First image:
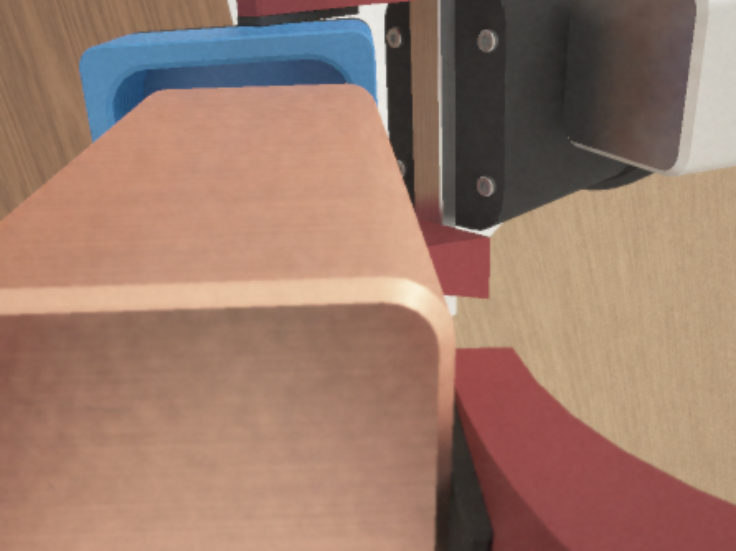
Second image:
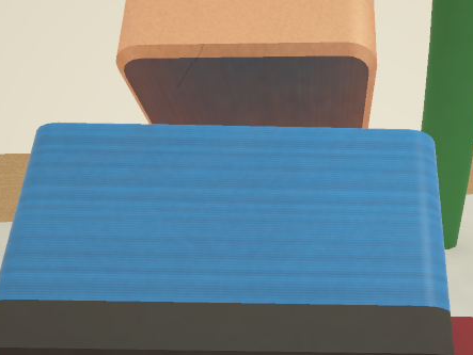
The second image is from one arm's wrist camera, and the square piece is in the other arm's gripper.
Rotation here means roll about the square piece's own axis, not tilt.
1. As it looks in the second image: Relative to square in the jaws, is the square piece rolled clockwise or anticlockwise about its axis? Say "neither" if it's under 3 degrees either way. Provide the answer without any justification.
neither
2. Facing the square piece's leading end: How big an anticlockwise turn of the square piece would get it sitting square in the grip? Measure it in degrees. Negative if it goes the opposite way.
2
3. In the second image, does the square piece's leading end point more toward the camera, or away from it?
toward
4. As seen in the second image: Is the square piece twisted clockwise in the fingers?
yes
